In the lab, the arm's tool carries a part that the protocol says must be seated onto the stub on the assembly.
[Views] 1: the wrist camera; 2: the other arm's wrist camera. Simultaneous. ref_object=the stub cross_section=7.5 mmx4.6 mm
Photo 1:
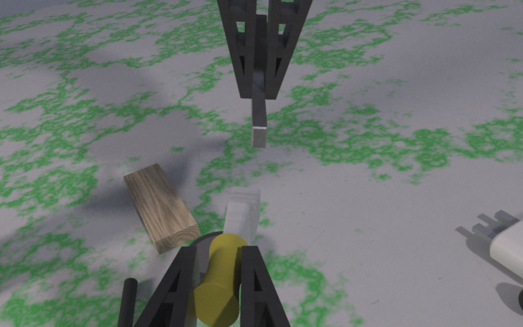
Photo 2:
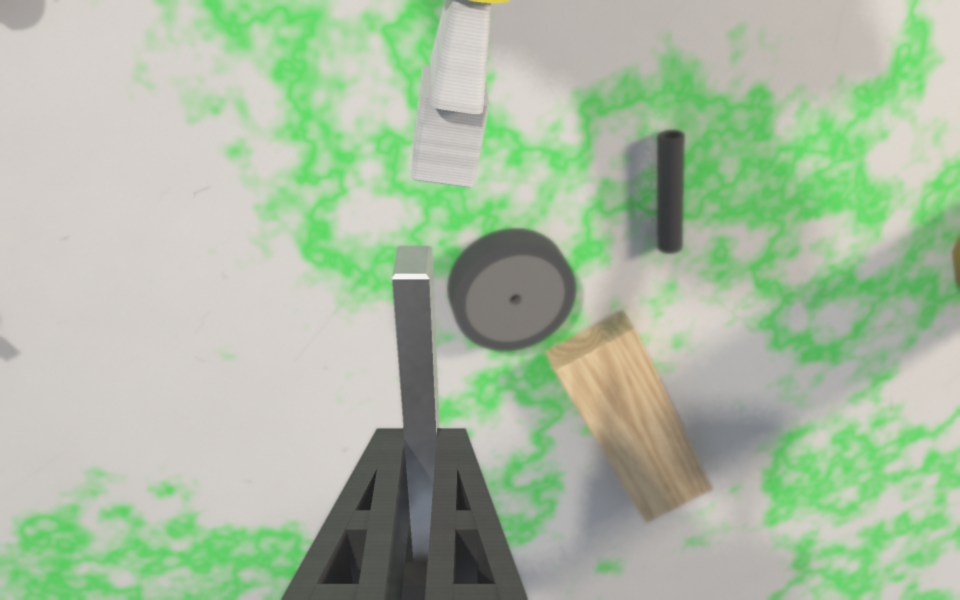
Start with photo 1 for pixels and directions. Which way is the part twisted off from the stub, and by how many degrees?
Counterclockwise, 3°

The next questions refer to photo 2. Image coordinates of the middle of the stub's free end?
[412, 259]

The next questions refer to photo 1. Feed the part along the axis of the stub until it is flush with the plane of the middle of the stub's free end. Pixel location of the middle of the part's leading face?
[247, 199]

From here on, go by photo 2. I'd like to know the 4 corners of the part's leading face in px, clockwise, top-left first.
[412, 144], [470, 153], [473, 189], [410, 180]

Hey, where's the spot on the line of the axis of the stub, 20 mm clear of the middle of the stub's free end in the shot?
[403, 107]

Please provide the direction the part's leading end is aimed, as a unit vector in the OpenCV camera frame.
[-0.17, 0.80, 0.57]

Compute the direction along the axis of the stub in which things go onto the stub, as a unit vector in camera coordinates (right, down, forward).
[0.00, 0.81, 0.58]

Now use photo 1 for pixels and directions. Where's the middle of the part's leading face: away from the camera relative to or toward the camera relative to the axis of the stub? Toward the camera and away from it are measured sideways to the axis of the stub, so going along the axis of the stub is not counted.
Away

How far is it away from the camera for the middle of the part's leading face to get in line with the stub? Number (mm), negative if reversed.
-23.5

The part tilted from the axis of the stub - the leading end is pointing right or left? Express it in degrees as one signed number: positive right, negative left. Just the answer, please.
10

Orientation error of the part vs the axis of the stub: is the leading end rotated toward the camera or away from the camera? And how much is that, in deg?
0°

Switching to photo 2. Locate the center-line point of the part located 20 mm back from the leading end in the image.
[463, 32]

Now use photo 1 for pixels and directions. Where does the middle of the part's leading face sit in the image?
[247, 202]

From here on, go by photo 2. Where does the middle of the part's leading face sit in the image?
[441, 166]

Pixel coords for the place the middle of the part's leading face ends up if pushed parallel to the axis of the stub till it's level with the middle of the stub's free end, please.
[442, 174]

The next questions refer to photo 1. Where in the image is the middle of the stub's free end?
[259, 138]

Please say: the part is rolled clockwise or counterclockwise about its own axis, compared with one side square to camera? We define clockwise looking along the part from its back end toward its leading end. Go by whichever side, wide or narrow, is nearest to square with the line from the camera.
Counterclockwise

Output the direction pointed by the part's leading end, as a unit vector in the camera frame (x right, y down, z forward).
[0.15, -0.51, 0.85]

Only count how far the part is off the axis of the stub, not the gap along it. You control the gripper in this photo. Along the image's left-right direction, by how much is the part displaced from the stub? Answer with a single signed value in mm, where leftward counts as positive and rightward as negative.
+4.1 mm

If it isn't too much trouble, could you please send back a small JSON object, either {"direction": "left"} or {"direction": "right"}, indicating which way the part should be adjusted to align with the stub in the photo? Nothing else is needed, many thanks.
{"direction": "right"}
